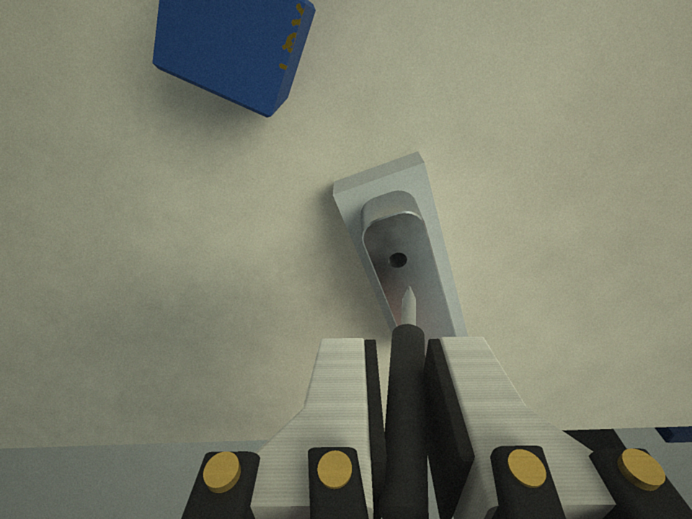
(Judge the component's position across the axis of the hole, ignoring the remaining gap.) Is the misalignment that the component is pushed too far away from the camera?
Yes
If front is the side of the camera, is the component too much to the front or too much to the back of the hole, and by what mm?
Too much to the back, 1.6 mm.
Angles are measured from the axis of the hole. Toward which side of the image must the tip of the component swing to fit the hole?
Left
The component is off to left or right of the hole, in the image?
Right
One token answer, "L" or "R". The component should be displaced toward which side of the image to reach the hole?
L
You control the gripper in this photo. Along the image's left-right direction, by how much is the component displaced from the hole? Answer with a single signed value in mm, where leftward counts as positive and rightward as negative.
-1.6 mm
